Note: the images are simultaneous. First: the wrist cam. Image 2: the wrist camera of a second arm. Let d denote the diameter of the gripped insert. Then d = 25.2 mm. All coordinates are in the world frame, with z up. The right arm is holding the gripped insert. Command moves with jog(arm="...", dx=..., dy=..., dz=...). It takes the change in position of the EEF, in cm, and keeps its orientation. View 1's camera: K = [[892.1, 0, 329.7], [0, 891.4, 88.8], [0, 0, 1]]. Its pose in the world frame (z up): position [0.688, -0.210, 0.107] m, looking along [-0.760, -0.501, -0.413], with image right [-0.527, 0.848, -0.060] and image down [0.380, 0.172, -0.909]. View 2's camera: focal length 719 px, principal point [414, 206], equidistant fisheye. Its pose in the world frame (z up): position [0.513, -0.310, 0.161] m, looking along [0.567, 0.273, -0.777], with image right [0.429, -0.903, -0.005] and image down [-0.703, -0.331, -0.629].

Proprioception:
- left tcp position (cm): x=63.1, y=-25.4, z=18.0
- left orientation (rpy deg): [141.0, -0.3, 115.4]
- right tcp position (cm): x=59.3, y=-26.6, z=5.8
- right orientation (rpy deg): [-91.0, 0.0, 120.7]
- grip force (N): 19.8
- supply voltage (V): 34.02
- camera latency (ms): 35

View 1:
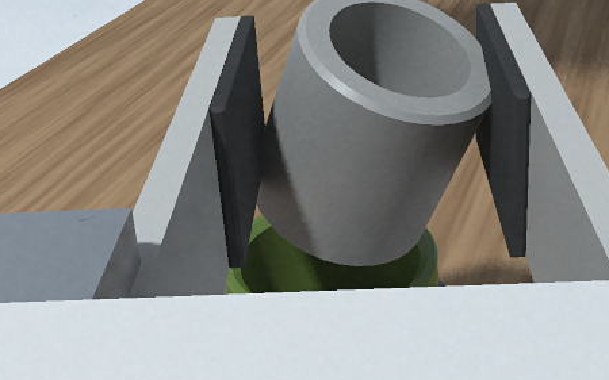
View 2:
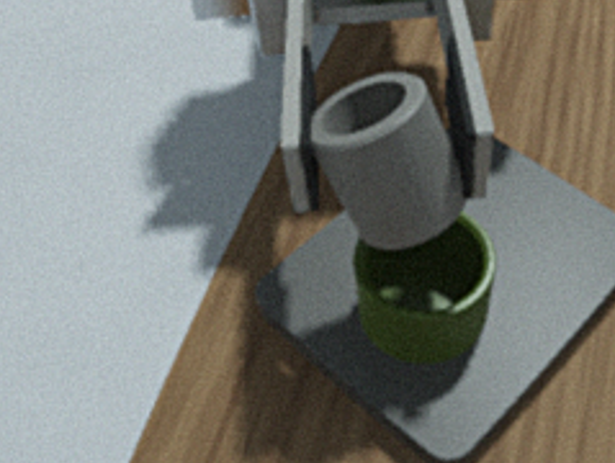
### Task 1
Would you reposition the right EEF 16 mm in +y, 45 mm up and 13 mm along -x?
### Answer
jog(arm="right", dx=-1.3, dy=1.6, dz=4.5)
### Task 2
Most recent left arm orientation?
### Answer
[141.0, -0.3, 115.4]
